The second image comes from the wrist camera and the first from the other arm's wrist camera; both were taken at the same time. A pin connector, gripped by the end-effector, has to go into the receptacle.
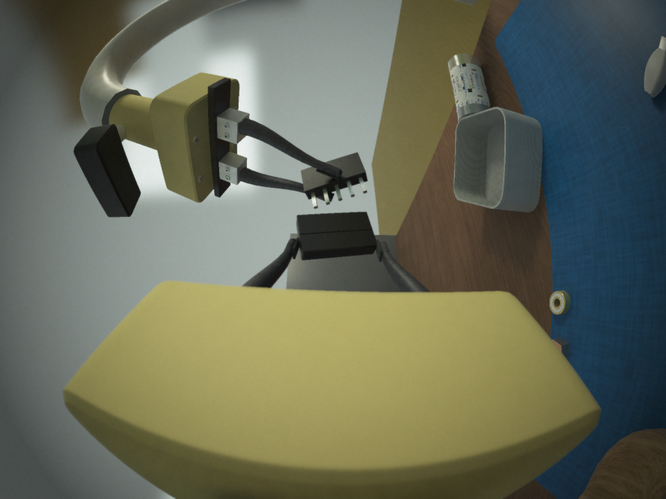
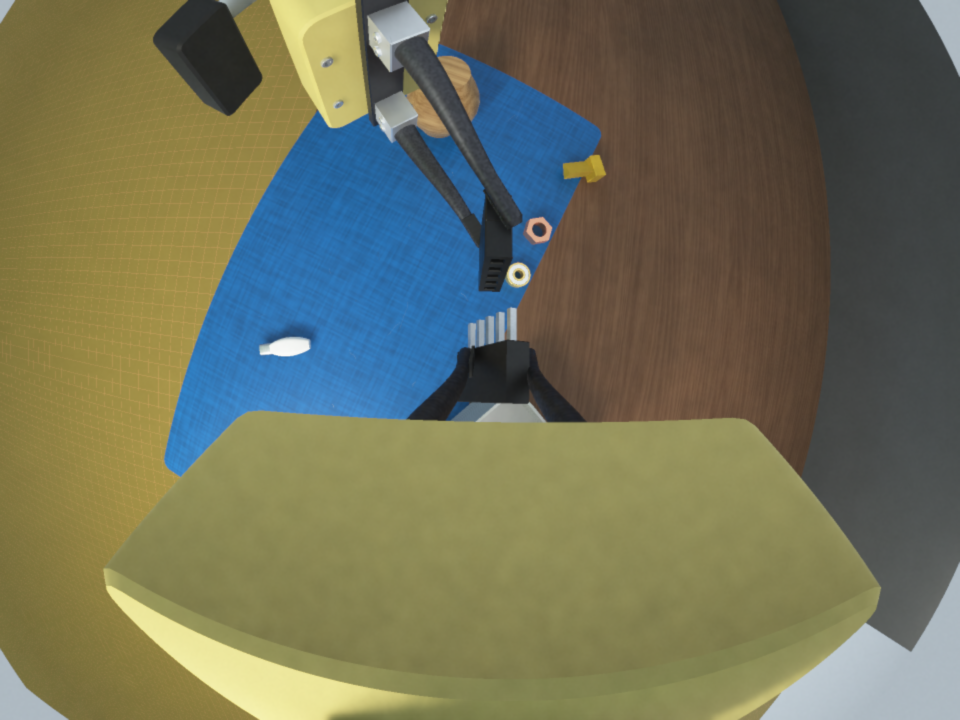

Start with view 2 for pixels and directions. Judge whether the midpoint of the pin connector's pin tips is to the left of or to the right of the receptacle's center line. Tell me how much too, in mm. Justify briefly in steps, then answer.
Leading end at [489, 316], receptacle at [493, 276]
Gap along the axis ≈ 13.7 mm
Pushed straight in, it lands at [490, 282]
Its miss has a component of 2.9 px left
Scale that way ≈ 2.62 px/mm
Offset = 2.9 / 2.62 = 1.1 mm
Final answer: left, 1.1 mm
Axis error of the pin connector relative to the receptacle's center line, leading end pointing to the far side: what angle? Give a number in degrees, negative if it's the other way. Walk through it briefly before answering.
If it were straight, the pin connector would be seen about 78° from end-on
It's seen about 78° from end-on
Its rear end leans 78 - 78 = 0°
Final answer: 0
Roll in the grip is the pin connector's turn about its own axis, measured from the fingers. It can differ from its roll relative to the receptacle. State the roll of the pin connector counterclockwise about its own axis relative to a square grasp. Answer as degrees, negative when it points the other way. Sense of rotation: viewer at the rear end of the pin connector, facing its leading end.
-29
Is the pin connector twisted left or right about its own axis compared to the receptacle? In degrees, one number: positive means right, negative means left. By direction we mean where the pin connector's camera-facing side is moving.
24
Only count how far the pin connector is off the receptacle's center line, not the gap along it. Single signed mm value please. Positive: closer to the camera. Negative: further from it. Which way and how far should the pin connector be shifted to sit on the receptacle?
7.9
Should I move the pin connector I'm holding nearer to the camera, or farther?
I should move it nearer.
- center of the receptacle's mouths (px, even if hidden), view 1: [331, 218]
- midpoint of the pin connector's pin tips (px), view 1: [340, 199]
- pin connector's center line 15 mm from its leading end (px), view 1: [335, 182]
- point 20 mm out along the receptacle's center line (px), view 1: [325, 193]
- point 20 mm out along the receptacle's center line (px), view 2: [492, 329]
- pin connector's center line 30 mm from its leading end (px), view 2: [488, 395]
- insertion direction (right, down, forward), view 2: [0.02, -0.99, 0.10]
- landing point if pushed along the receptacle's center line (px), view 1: [345, 216]
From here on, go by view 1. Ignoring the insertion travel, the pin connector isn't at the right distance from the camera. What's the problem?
It's too far from the camera.
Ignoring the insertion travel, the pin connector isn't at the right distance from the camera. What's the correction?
Bring it closer to the camera.
